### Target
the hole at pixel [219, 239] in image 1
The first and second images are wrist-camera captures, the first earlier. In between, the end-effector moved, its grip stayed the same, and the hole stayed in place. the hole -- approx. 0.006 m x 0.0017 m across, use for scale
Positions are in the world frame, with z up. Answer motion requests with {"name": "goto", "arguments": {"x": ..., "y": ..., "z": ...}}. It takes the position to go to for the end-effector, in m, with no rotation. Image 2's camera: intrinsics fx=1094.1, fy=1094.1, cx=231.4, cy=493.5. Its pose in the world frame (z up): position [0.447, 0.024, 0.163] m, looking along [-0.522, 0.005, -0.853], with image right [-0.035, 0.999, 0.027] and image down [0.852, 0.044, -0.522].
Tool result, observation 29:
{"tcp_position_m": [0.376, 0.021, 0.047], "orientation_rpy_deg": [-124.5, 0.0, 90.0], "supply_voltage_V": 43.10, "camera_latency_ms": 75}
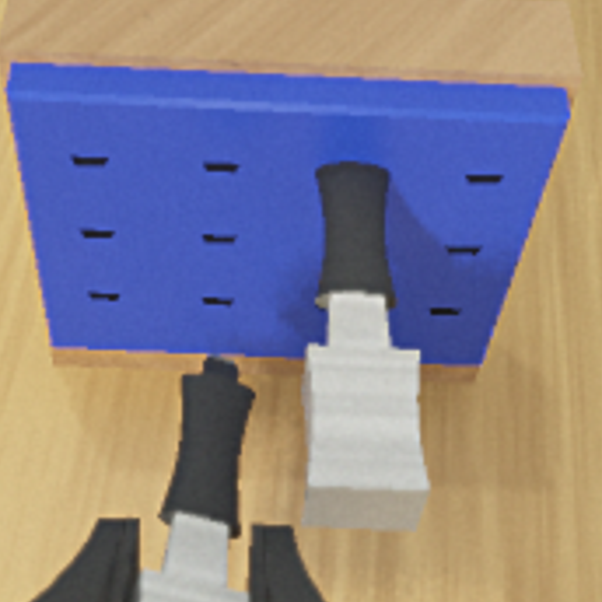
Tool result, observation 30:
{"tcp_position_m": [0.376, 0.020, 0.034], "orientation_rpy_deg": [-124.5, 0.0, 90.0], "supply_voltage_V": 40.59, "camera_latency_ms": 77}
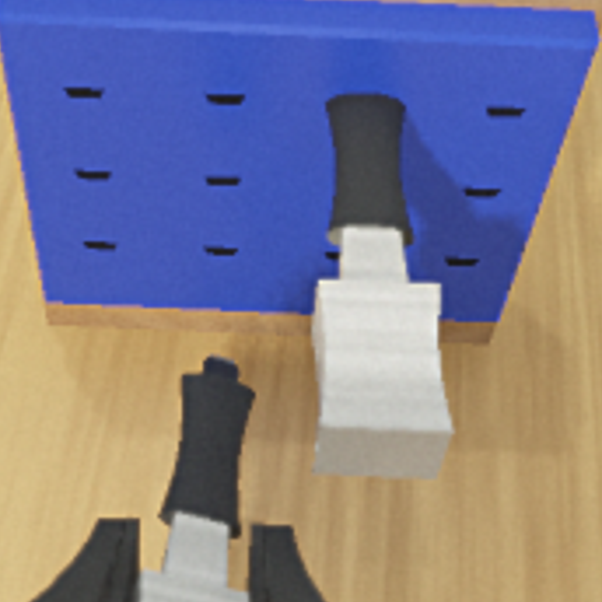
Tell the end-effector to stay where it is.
{"name": "goto", "arguments": {"x": 0.376, "y": 0.020, "z": 0.034}}
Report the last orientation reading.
[-124.5, 0.0, 90.0]
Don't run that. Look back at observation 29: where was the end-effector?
[0.376, 0.021, 0.047]
